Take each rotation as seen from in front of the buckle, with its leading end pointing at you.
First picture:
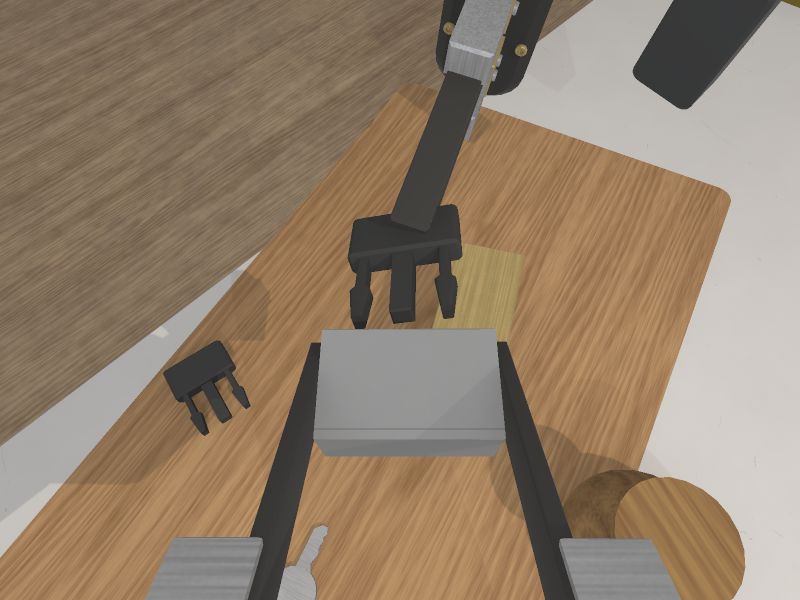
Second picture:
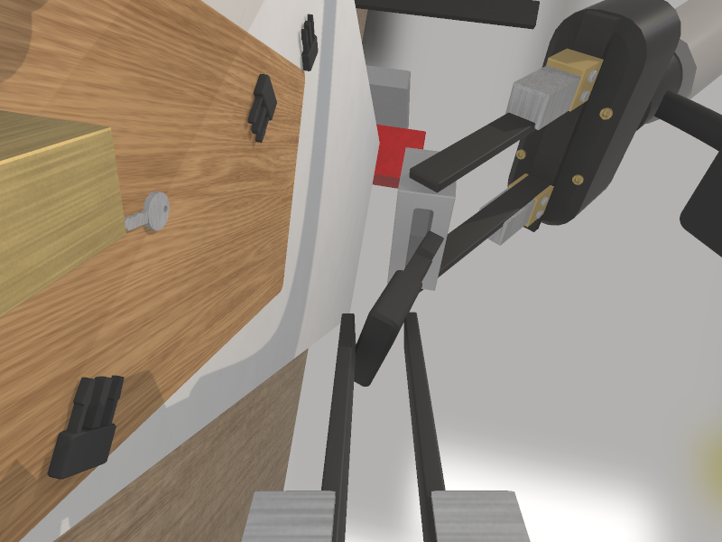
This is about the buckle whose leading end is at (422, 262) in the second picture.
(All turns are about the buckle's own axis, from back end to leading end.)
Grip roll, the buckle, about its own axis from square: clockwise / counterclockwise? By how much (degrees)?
17° counterclockwise
